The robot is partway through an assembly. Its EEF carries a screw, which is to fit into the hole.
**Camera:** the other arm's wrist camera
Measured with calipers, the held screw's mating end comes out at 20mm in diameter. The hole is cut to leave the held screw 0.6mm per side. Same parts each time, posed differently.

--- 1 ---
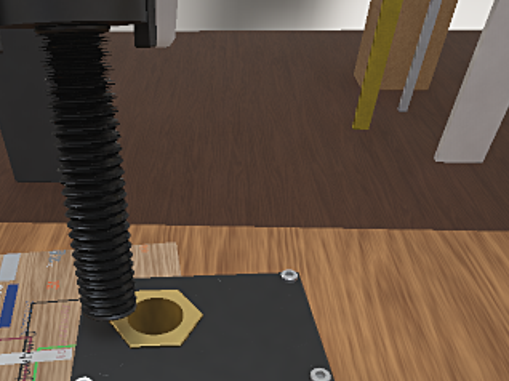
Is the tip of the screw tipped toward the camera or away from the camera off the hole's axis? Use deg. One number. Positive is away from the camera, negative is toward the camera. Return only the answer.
-14

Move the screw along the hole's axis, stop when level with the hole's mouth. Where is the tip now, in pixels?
[112, 325]

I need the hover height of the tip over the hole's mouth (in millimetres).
7.9

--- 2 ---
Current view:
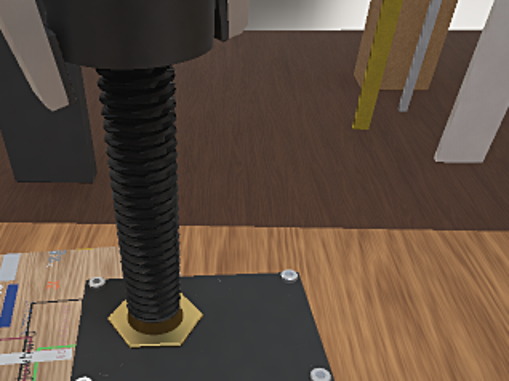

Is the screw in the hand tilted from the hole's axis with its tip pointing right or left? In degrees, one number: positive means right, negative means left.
0

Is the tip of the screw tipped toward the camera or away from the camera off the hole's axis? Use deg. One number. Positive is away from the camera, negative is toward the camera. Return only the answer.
0

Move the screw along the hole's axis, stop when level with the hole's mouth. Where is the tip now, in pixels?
[154, 316]

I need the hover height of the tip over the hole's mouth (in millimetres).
4.7

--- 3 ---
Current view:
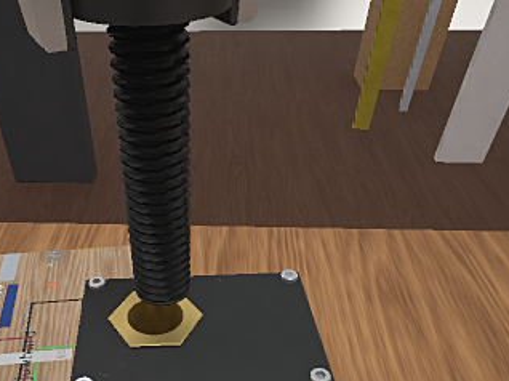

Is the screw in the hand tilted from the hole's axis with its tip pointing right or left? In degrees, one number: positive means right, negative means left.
0

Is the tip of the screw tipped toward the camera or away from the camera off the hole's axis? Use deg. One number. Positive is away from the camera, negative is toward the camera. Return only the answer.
0

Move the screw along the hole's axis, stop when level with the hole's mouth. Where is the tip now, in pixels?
[164, 315]

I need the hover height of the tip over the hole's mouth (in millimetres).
12.0

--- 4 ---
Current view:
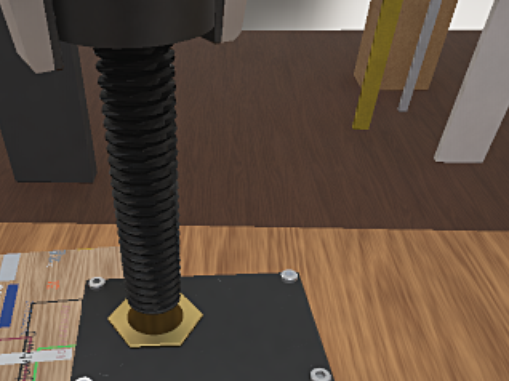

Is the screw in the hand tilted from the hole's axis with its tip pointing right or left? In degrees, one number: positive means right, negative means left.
0

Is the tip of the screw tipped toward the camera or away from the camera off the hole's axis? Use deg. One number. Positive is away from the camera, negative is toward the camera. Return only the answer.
0

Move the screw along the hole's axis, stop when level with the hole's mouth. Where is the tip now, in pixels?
[155, 315]

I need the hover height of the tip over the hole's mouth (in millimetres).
8.3

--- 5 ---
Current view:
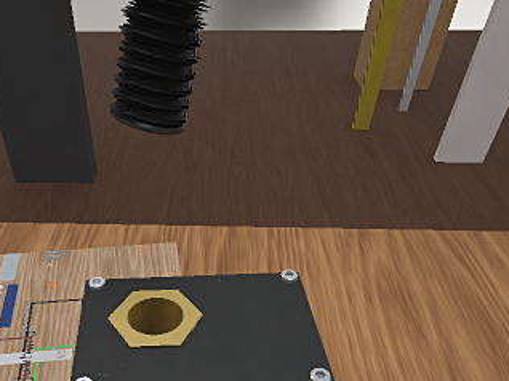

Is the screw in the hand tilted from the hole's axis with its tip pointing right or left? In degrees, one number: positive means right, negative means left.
-15

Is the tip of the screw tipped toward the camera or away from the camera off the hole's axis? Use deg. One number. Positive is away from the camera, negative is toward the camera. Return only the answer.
-6

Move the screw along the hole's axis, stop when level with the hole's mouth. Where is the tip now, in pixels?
[161, 323]

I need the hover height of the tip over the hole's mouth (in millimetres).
68.8

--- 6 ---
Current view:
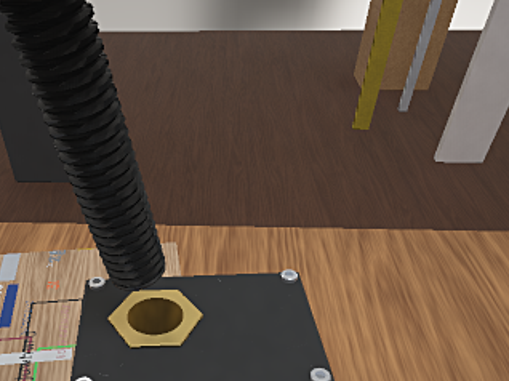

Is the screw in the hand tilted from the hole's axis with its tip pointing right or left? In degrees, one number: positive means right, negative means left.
+11

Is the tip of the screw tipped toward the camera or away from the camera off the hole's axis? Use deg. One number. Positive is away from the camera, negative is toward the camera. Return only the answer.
+3

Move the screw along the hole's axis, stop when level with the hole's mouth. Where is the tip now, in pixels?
[143, 319]

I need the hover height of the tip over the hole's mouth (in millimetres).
21.3
